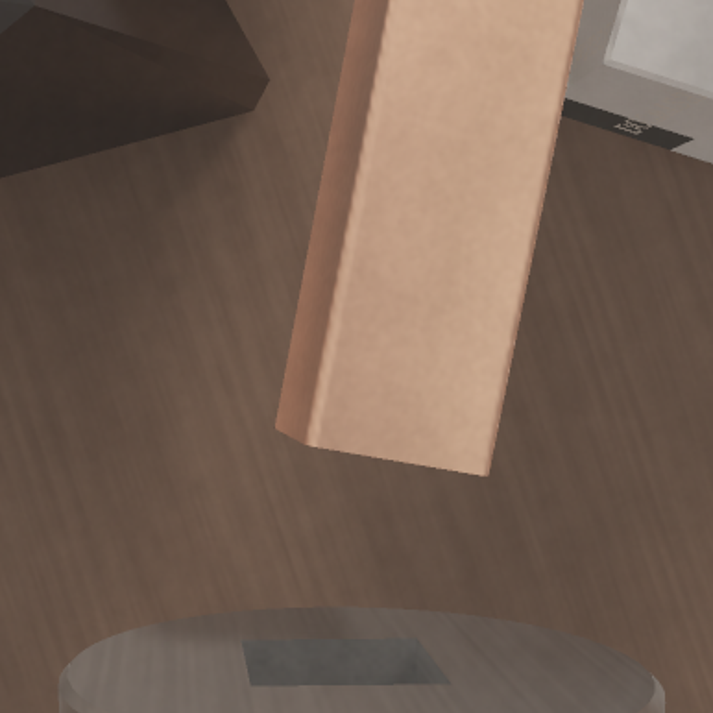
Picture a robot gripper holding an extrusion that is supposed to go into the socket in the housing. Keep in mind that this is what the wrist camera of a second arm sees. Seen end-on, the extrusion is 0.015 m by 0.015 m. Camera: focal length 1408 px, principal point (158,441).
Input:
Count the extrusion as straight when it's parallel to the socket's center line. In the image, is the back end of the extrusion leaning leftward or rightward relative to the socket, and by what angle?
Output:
Rightward, 11°
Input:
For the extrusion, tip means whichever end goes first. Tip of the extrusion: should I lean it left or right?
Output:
Right.
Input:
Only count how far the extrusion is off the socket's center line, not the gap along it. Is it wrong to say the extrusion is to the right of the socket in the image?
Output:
No
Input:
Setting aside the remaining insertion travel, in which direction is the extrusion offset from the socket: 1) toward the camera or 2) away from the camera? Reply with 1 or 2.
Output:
2
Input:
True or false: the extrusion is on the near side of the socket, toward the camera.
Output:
False
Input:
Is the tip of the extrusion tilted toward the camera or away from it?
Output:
toward
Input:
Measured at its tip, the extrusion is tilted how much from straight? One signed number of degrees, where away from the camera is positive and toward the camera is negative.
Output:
-2°
